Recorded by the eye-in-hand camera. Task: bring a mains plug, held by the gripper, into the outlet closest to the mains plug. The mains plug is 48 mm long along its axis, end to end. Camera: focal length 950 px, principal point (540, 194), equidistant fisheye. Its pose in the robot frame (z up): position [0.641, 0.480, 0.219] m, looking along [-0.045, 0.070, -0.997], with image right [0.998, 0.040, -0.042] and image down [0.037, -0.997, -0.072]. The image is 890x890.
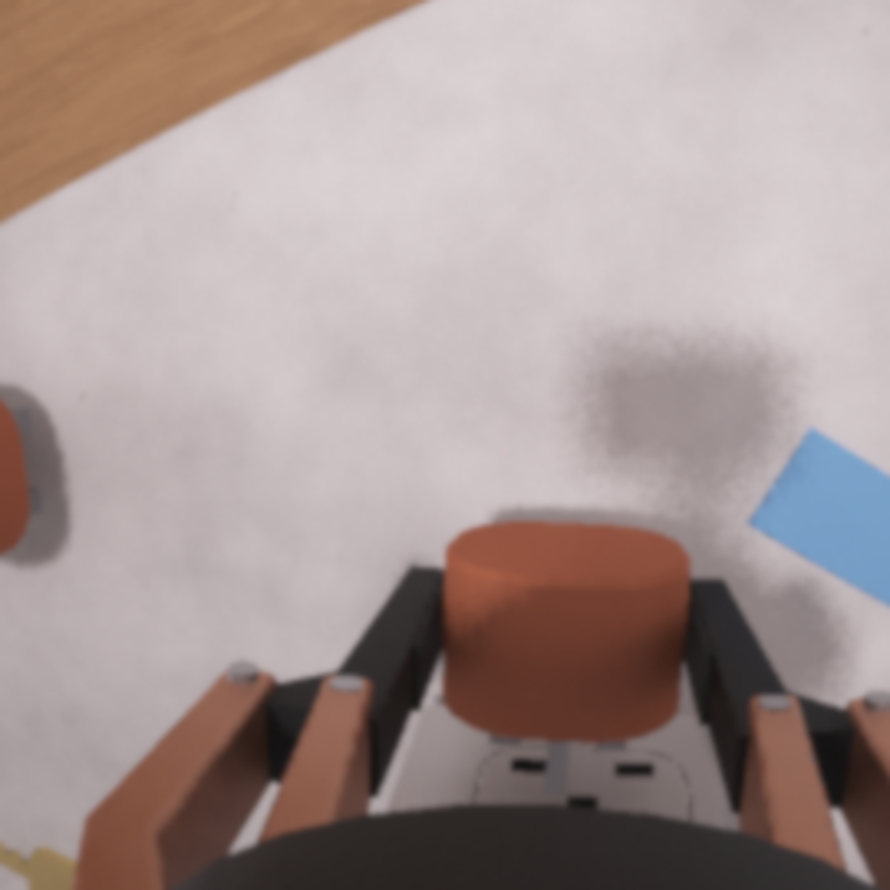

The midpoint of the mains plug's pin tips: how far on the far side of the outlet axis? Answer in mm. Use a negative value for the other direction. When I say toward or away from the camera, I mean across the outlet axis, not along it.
-0.5
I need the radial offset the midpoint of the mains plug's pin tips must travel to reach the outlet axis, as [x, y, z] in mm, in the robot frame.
[5.5, 0.0, -0.4]
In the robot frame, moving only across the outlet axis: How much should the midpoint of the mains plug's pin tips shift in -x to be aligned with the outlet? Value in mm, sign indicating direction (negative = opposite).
-5.5
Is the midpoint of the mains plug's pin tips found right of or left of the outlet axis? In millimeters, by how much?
left, 5.4 mm
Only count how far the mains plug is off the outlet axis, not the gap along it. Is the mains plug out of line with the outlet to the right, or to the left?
left
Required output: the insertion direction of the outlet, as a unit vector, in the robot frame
[0.00, -1.00, 0.00]
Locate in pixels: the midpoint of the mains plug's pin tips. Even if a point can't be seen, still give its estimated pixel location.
(557, 766)
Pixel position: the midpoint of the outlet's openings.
(582, 790)
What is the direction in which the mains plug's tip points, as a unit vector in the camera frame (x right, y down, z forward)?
[-0.04, 1.00, -0.07]
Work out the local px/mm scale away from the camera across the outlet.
2.4
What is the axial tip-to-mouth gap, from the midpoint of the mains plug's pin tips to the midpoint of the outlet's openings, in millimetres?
6.1 mm
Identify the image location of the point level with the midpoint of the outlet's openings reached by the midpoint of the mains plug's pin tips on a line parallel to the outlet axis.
(555, 790)
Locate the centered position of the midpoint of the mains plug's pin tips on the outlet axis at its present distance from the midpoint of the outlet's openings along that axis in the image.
(584, 766)
